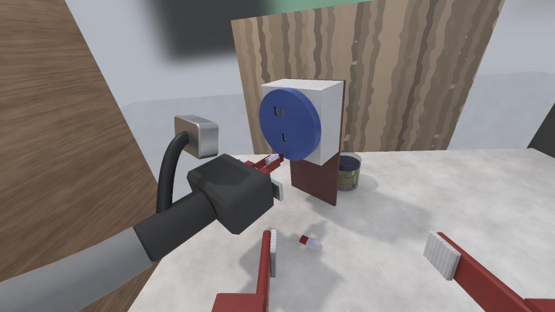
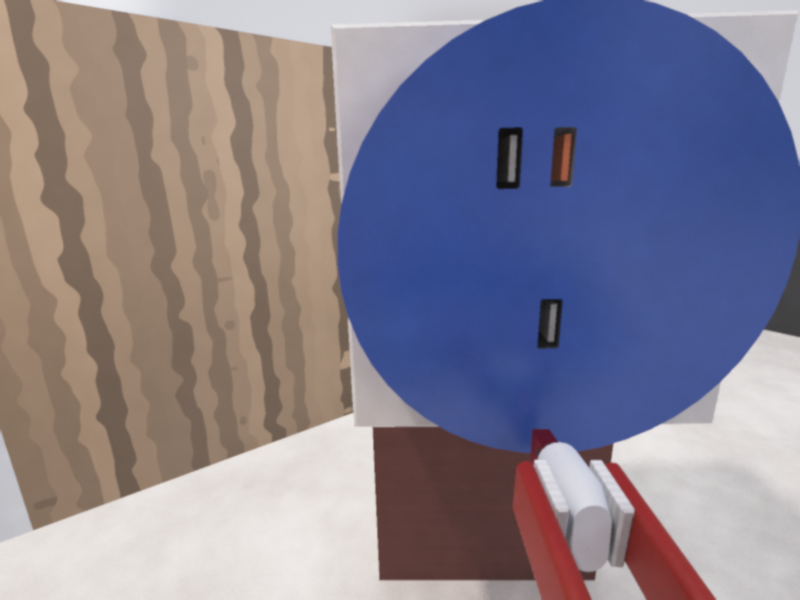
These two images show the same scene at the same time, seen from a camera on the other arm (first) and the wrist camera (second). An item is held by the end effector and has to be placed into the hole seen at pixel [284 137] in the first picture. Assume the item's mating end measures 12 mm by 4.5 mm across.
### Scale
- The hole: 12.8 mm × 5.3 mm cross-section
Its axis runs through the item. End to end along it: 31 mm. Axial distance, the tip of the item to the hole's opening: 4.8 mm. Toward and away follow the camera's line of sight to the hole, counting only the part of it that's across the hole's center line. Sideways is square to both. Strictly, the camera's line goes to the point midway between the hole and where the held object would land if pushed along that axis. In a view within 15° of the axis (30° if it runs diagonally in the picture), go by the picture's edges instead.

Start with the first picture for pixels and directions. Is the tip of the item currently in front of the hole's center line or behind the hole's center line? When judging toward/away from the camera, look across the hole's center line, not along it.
behind
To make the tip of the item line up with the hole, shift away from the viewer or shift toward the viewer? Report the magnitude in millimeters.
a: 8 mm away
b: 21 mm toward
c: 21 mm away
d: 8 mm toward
b
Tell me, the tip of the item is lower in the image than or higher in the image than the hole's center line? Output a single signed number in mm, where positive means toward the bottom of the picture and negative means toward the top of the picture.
+25
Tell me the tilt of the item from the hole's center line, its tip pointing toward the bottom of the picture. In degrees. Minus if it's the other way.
+5
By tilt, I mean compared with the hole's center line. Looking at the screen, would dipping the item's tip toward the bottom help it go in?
No
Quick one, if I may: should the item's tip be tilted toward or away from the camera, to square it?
Toward
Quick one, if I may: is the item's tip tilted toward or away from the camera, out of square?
Away
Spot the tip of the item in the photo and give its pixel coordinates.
(282, 157)
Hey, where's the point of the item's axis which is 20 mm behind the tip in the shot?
(273, 161)
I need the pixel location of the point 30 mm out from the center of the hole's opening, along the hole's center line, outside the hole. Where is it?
(269, 145)
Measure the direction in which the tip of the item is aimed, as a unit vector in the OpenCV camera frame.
[0.69, -0.33, 0.65]
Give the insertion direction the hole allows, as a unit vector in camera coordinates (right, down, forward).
[0.69, -0.42, 0.59]
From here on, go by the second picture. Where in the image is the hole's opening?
(549, 324)
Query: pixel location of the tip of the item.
(539, 450)
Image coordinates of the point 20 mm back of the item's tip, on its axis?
(569, 501)
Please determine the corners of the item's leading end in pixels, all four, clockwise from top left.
(531, 428), (549, 428), (546, 472), (529, 472)
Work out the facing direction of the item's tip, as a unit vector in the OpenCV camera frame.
[0.02, -0.17, 0.98]
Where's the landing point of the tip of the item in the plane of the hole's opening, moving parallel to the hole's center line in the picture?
(533, 439)
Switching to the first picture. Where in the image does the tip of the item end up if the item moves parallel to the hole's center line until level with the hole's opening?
(284, 155)
